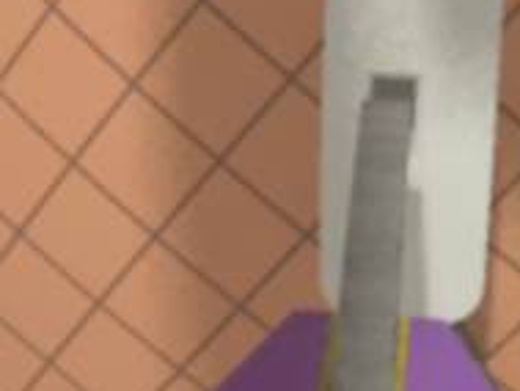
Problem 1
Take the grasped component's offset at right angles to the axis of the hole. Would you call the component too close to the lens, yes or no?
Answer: Yes
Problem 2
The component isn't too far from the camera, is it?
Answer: No, it isn't.
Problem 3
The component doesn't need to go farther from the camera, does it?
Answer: Yes, it does.
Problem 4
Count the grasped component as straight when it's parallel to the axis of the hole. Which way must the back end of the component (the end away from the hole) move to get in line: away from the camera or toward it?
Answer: Toward it
